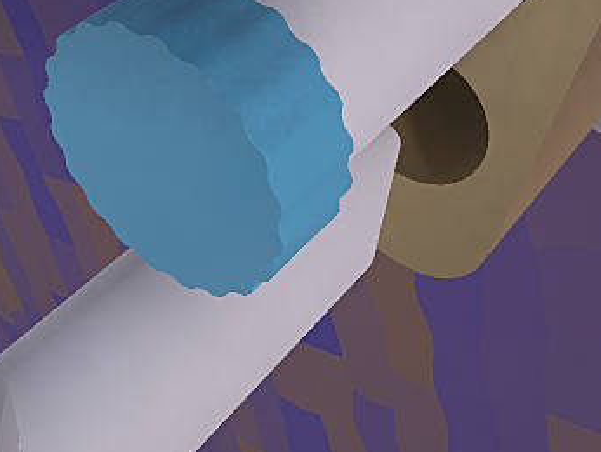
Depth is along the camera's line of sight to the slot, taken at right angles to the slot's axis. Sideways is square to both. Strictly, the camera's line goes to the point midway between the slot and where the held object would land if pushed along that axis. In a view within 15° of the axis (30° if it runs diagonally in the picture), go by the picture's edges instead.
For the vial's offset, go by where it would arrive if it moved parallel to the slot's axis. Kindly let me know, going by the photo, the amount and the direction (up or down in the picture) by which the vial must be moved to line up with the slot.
Down, 0.7 mm

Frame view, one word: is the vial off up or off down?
up

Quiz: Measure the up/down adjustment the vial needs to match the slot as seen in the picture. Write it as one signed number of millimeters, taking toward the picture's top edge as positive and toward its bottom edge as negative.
-0.7 mm
